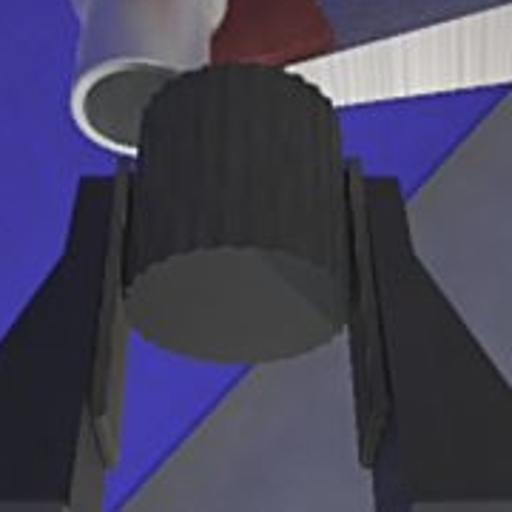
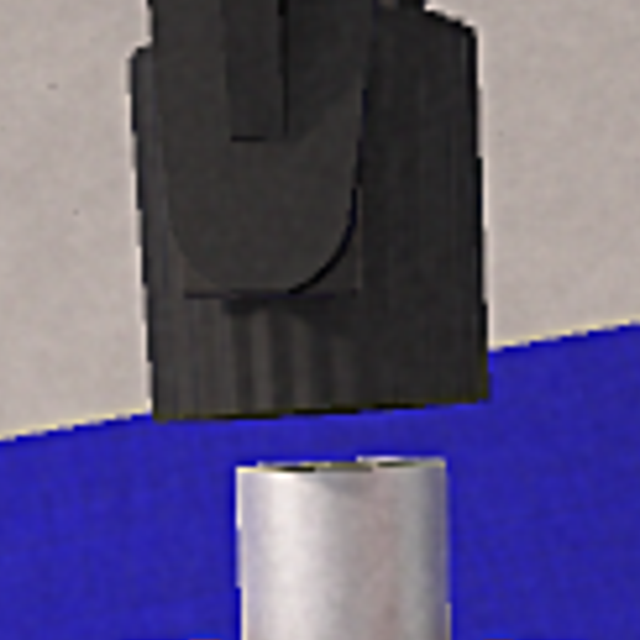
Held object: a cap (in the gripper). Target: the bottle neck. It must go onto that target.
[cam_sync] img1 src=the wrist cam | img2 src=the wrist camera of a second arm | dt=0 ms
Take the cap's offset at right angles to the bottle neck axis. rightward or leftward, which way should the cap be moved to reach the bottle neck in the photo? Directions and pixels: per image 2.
rightward

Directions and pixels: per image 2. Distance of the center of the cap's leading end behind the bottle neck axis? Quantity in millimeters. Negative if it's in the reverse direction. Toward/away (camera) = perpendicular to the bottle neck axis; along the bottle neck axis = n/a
-11.1

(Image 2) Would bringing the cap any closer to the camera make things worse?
Yes

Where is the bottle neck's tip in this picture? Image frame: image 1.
(139, 111)

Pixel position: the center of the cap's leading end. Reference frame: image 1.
(240, 134)

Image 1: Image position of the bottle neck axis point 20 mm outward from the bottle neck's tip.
(126, 259)

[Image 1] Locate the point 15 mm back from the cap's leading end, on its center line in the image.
(238, 248)

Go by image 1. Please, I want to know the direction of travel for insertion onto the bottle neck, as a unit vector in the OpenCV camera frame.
[0.00, -0.82, 0.58]

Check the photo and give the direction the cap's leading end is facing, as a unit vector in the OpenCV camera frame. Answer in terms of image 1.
[0.01, -0.83, 0.56]

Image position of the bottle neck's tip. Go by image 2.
(340, 462)

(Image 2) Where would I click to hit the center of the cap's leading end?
(319, 412)

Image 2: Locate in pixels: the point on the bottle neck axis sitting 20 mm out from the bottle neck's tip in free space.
(331, 171)

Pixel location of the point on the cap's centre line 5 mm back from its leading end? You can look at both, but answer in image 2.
(315, 333)

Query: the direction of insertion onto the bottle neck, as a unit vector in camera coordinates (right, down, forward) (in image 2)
[0.05, 0.98, 0.18]

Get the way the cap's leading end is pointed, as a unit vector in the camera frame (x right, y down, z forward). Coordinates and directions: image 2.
[0.06, 0.98, 0.17]

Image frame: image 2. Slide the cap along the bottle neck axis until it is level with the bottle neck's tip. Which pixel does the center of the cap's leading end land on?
(321, 467)

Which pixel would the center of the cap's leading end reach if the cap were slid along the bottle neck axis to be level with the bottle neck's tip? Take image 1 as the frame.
(240, 111)
